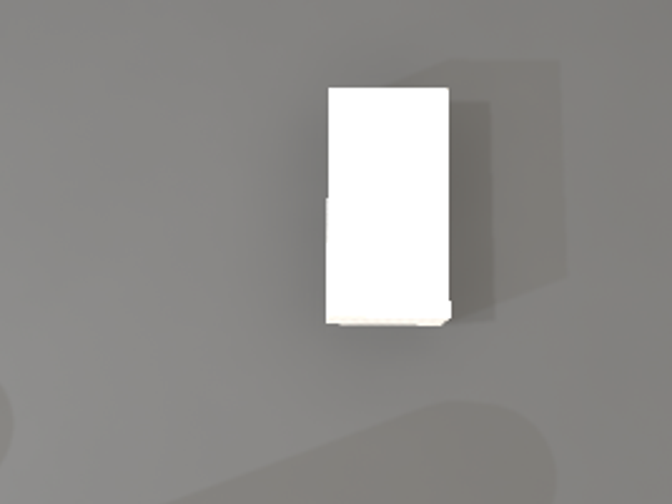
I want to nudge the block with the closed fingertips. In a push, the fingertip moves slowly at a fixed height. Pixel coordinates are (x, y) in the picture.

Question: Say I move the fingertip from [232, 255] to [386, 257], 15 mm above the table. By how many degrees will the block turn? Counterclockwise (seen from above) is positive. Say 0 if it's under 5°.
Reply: 27
